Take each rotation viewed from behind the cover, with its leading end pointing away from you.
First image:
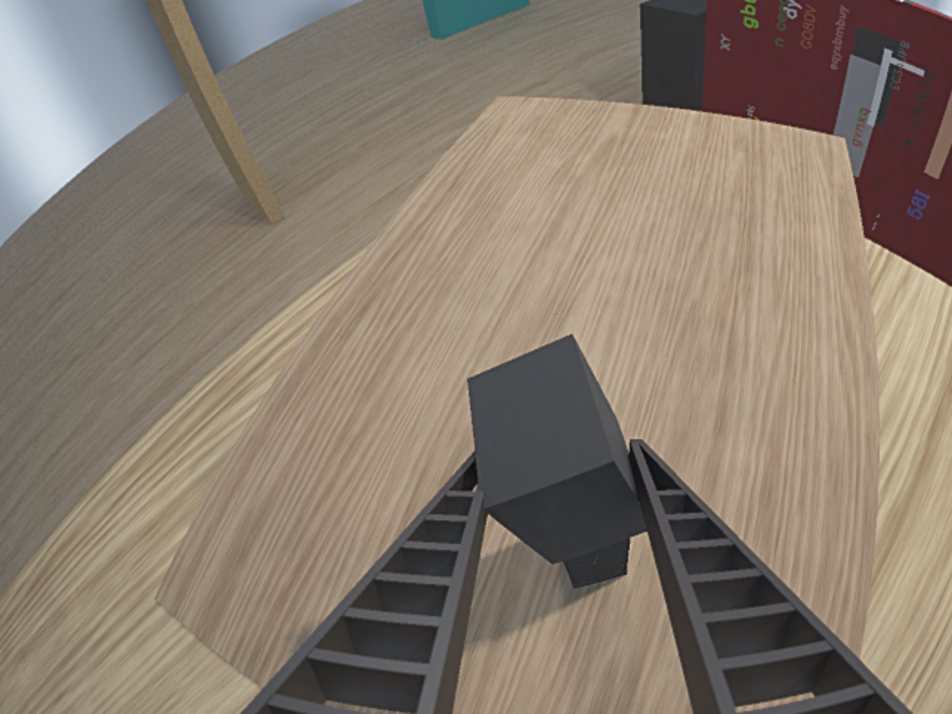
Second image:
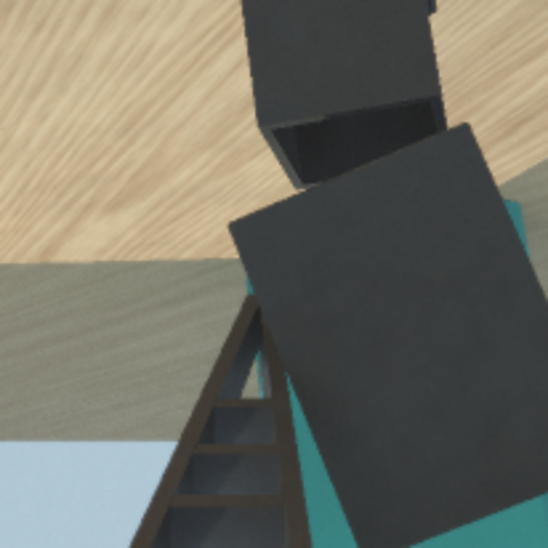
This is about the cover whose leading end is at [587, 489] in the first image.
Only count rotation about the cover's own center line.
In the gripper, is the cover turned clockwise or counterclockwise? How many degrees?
Counterclockwise, 12°

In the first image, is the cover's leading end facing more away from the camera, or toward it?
Away

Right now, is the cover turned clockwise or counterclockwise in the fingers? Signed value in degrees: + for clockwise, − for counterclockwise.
-12
